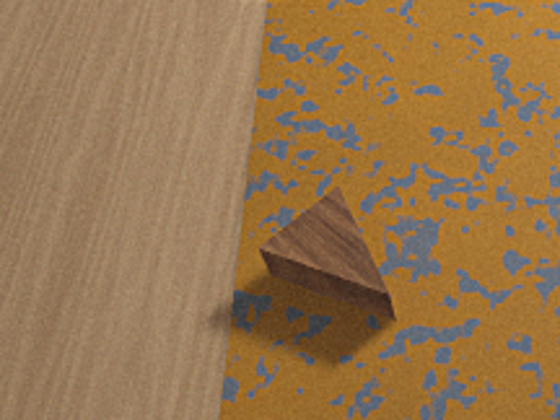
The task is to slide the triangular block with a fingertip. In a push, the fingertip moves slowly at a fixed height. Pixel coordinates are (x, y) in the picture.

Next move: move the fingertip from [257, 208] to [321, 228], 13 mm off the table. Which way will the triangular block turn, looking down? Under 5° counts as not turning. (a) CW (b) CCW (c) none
a
